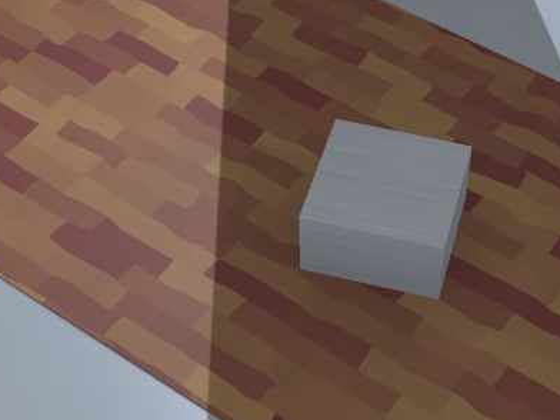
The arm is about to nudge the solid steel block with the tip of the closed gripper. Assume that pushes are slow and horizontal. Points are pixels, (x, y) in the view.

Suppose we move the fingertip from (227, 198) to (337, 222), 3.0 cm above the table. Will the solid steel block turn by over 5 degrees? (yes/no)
yes
